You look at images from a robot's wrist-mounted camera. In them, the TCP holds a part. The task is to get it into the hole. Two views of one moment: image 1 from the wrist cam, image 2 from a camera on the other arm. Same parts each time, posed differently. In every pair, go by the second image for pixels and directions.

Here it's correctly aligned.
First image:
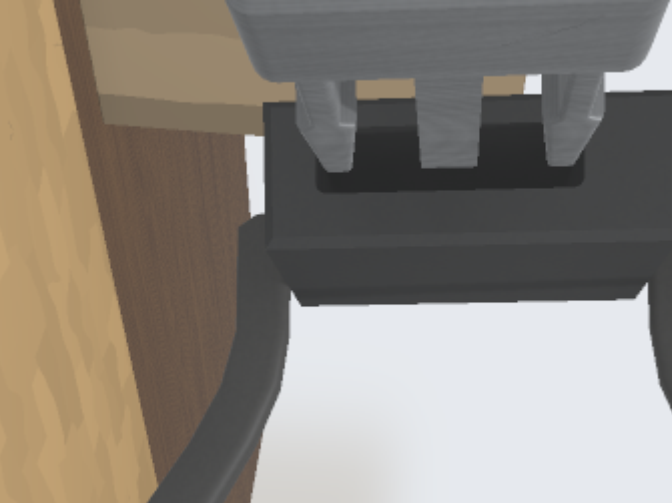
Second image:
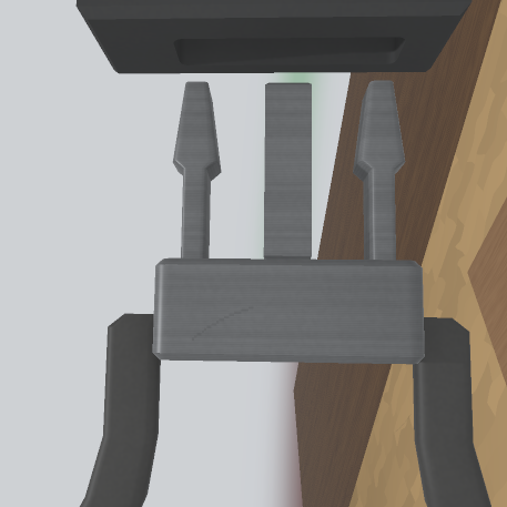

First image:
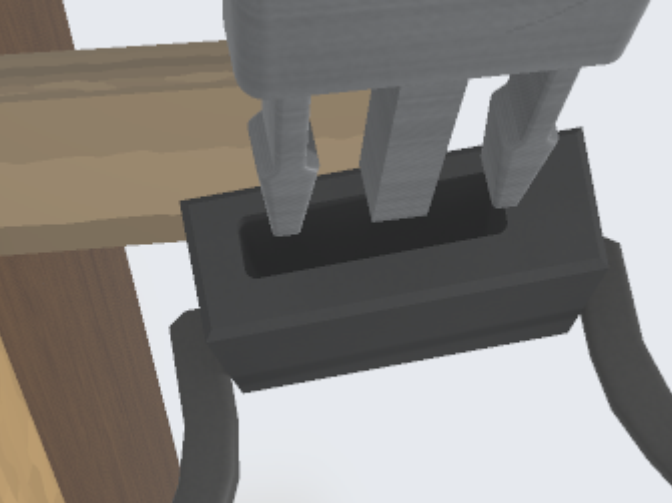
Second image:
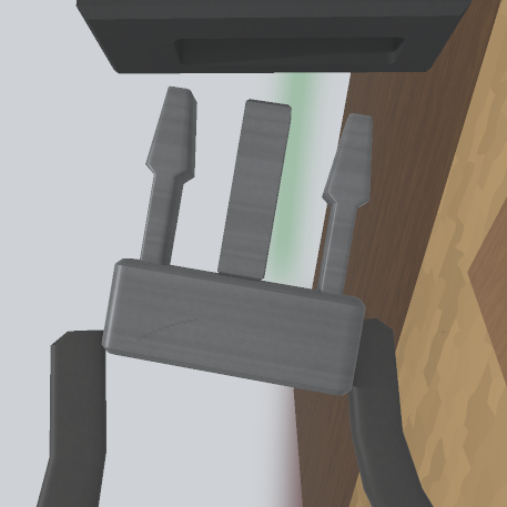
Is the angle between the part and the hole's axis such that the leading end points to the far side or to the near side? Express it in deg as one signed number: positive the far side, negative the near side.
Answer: -7
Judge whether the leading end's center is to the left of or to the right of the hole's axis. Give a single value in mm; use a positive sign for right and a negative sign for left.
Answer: -2.7
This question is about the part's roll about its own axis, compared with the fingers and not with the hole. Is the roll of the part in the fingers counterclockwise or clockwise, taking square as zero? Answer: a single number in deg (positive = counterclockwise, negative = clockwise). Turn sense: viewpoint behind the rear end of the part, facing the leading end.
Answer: +12
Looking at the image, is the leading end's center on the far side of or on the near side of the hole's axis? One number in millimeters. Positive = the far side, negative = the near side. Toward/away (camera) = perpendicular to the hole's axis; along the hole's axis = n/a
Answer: 0.0
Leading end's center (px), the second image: [269, 108]

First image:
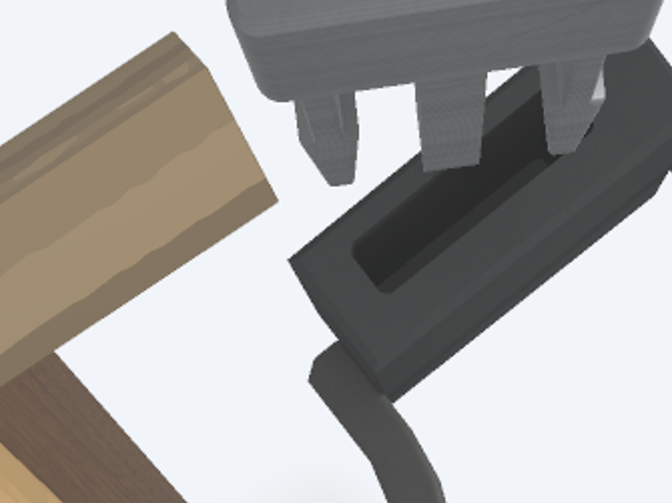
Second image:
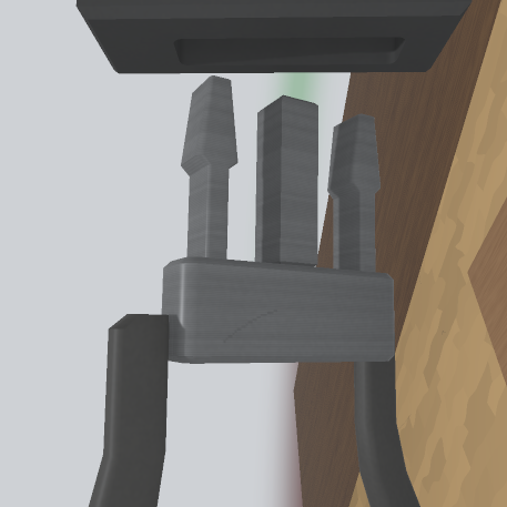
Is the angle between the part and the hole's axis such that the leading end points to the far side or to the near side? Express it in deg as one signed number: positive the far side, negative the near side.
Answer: 0
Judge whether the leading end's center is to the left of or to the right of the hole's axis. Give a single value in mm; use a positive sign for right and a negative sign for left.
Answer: 0.0
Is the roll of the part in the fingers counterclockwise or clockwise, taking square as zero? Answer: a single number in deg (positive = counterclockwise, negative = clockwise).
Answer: +7
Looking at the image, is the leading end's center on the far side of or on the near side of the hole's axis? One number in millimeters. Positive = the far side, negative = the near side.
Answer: +4.7
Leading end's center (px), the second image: [287, 106]

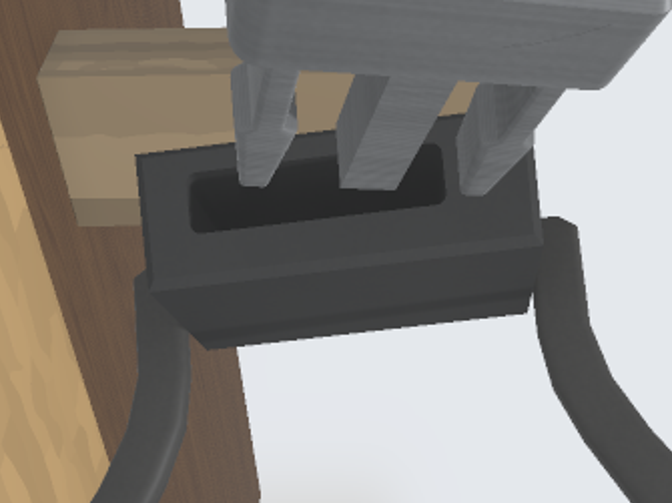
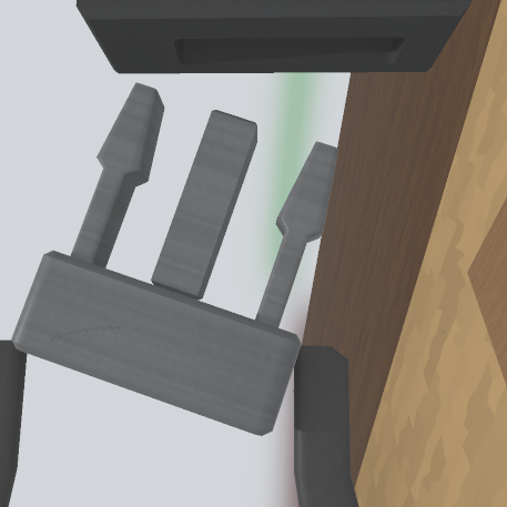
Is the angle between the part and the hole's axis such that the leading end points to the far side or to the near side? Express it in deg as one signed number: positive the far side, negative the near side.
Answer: -1
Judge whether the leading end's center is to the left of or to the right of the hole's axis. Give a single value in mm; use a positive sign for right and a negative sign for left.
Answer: -7.7
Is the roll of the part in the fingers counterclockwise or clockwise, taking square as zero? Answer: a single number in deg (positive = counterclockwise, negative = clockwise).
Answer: +4
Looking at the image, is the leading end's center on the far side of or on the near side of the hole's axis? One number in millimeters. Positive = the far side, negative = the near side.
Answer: -2.6
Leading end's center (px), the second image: [236, 124]
